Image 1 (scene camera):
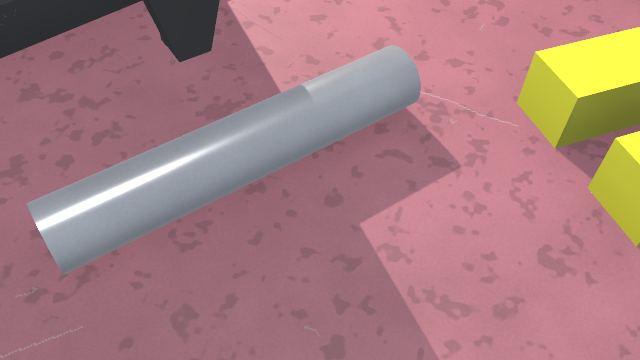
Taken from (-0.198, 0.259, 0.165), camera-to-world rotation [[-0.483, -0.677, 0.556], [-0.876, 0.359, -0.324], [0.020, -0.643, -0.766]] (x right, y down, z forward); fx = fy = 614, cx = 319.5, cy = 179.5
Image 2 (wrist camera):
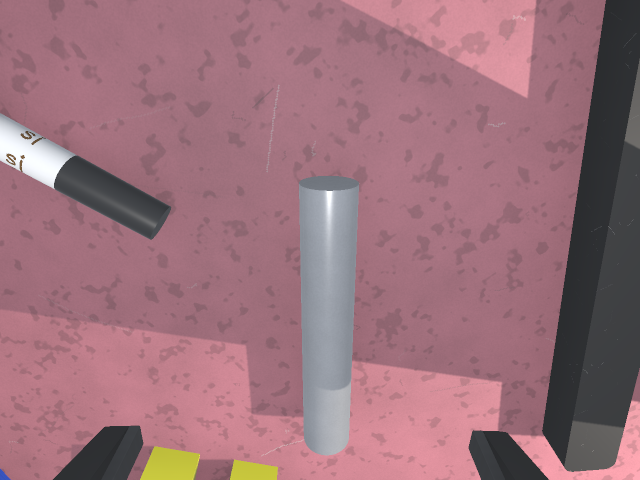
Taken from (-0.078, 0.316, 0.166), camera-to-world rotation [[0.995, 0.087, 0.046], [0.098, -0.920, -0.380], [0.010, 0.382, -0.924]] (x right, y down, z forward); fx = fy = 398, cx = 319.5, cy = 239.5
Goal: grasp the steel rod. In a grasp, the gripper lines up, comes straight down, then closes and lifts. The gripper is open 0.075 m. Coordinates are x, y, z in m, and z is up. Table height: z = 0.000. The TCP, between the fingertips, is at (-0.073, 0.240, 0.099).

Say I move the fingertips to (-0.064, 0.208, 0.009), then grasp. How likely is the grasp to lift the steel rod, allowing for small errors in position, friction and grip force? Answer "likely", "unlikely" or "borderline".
likely

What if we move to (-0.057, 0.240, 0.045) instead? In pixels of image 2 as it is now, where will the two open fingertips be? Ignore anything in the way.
(248, 310) and (458, 314)
